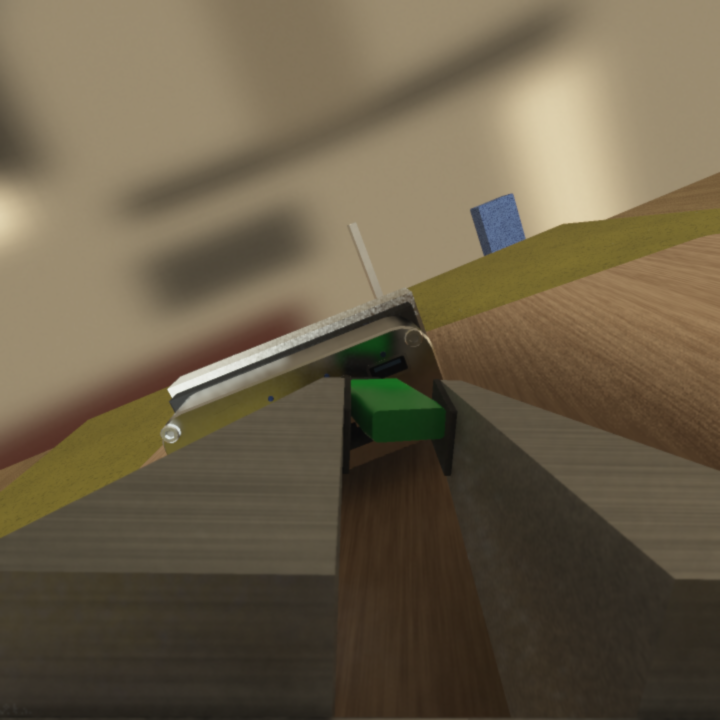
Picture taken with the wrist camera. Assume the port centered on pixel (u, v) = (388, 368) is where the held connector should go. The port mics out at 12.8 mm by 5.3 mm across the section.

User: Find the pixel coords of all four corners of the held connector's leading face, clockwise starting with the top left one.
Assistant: (342, 377), (378, 376), (378, 390), (342, 391)
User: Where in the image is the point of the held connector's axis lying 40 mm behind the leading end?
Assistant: (398, 415)
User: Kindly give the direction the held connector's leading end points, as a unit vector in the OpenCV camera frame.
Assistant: [-0.23, -0.14, 0.96]
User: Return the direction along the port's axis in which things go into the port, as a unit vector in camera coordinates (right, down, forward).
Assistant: [-0.07, -0.26, 0.96]
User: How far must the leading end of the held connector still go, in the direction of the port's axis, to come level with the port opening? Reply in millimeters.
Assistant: 7.2 mm
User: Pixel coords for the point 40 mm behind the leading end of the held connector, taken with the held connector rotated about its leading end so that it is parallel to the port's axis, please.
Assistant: (372, 434)
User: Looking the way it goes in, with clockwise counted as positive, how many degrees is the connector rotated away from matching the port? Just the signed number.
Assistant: +23
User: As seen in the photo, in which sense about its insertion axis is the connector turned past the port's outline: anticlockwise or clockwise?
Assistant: clockwise
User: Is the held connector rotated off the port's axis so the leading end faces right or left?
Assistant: left
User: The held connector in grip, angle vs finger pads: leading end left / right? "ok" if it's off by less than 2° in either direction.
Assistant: left
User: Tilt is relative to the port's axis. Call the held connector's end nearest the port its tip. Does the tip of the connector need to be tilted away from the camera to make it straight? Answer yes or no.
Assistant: no
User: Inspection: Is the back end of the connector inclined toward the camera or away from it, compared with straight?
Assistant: The back end is inclined 3° toward the camera.
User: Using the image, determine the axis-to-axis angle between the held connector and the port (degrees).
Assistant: 11°
